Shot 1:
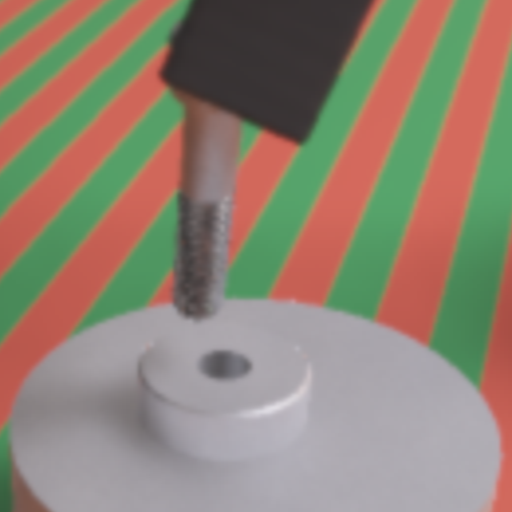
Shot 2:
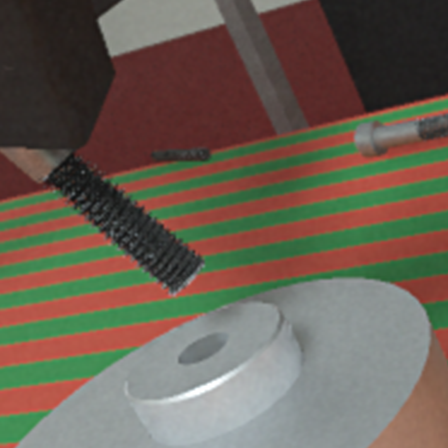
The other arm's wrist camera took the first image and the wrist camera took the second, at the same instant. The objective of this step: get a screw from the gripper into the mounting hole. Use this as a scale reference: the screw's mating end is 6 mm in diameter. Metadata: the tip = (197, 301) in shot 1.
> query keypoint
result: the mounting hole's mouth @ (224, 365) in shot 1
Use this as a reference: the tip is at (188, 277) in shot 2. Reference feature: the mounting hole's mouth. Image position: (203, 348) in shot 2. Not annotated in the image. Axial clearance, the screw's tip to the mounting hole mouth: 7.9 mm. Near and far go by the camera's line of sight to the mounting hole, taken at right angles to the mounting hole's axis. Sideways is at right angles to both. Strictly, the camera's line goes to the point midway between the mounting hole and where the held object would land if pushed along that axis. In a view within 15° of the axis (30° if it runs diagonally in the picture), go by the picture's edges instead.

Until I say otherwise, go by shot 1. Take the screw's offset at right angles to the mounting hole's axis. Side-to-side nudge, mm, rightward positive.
3.4 mm
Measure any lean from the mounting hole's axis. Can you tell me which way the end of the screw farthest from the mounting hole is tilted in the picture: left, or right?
Right
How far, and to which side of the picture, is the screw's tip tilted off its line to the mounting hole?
2° to the left
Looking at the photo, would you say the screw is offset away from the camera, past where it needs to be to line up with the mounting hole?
Yes
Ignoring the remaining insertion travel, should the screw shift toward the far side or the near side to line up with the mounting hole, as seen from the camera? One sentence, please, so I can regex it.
It should shift toward the near side.
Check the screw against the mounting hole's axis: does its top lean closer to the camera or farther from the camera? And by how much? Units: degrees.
Closer, 22°
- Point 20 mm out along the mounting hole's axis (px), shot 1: (232, 209)
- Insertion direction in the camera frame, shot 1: [0.00, 0.83, 0.56]
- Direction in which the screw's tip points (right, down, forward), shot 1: [0.00, 0.56, 0.83]
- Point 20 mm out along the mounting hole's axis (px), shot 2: (123, 204)
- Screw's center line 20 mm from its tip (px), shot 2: (52, 160)
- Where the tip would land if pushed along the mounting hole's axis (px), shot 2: (218, 331)
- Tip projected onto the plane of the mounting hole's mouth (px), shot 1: (195, 360)
